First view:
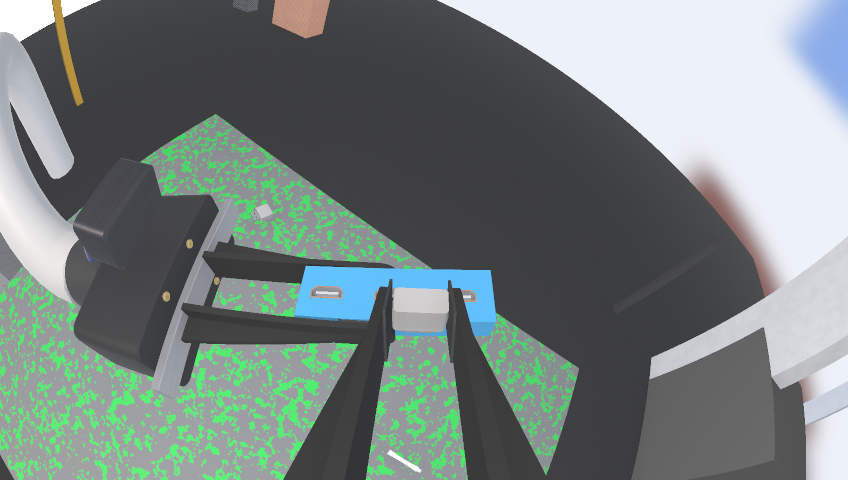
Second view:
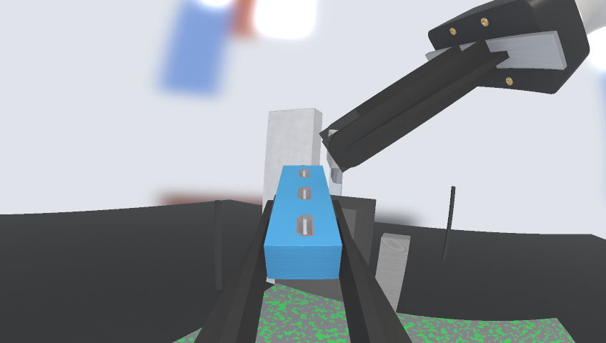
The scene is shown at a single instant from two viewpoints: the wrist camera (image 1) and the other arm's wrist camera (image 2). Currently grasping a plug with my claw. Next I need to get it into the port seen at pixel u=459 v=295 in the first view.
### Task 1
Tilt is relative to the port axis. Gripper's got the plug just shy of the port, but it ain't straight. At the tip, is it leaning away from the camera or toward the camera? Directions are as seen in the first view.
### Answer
Away

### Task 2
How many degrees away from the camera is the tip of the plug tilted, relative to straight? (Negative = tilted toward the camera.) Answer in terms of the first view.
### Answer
2°

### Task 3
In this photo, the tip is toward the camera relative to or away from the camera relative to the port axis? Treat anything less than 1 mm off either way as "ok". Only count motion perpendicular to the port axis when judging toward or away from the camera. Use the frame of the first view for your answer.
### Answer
toward

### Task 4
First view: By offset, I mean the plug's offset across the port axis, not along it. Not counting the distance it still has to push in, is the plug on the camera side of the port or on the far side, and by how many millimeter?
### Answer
On the camera side, 19.9 mm.

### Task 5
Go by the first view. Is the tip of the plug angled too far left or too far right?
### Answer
Too far left
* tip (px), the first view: (417, 328)
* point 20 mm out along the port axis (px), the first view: (464, 271)
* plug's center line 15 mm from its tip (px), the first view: (419, 313)
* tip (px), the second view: (335, 179)
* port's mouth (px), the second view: (304, 172)
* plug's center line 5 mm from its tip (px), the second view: (336, 171)
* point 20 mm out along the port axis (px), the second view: (304, 142)
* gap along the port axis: 2.7 mm
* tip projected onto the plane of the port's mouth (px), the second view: (335, 184)
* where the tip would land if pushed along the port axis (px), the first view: (417, 330)

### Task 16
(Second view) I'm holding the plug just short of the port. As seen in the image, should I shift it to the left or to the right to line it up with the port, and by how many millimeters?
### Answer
To the left, 19.0 mm

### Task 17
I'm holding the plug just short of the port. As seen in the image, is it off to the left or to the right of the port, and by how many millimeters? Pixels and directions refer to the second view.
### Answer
To the right, 19.0 mm
